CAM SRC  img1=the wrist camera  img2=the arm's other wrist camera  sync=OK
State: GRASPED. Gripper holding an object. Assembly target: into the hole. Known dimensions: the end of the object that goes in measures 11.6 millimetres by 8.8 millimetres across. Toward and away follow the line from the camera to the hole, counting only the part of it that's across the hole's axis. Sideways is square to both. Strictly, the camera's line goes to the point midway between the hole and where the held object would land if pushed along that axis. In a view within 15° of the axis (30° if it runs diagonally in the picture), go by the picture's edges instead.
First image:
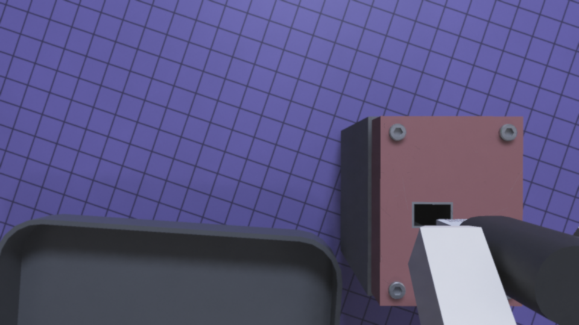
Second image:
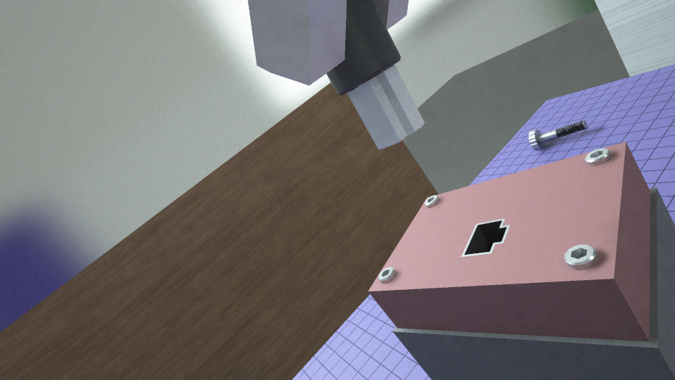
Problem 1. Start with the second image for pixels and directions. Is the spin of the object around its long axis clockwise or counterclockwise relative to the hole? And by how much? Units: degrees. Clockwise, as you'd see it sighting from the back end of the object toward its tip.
0 degrees
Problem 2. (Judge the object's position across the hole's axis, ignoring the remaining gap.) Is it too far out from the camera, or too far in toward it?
Too far in toward the camera, 4 mm.
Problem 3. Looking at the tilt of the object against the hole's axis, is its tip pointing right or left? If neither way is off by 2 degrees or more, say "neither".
Left
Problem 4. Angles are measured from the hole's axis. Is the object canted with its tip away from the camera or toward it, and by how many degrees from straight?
Tip toward the camera, 3°
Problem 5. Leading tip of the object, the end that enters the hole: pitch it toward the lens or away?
Away
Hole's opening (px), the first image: [432, 215]
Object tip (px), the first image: [457, 231]
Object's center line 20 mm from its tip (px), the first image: [499, 249]
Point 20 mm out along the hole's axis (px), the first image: [453, 223]
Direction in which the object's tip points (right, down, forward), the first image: [-0.10, -0.05, 0.99]
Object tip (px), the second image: [401, 135]
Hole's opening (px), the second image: [483, 237]
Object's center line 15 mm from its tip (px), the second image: [370, 78]
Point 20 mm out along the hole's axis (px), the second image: [444, 178]
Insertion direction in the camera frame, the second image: [0.59, 0.77, 0.24]
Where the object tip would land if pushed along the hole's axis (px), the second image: [478, 250]
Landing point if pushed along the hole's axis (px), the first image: [418, 215]
